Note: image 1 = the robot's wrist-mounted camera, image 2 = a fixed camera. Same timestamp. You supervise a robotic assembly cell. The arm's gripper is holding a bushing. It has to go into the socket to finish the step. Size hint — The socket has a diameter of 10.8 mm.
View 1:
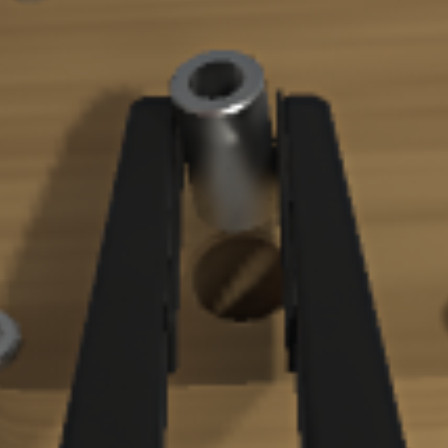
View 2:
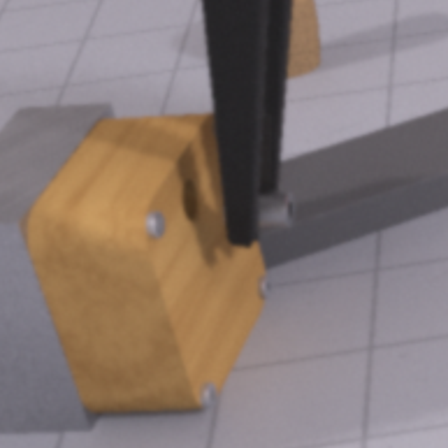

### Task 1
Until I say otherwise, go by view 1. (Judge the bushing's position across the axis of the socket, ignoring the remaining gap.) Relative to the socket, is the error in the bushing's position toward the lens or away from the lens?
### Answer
Away from the lens
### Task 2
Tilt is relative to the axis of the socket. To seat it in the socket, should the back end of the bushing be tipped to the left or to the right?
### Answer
right
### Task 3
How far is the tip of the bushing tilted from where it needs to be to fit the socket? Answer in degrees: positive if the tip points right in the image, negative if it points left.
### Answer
+3°
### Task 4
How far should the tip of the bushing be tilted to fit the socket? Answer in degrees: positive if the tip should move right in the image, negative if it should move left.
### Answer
-3°
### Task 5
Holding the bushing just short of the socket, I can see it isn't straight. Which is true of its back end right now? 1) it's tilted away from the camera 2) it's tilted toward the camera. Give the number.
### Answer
1
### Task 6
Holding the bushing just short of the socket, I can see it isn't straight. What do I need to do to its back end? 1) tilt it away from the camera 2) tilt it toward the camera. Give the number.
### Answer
2
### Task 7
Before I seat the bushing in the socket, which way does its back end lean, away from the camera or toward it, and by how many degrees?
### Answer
Away from the camera, by 6 degrees.
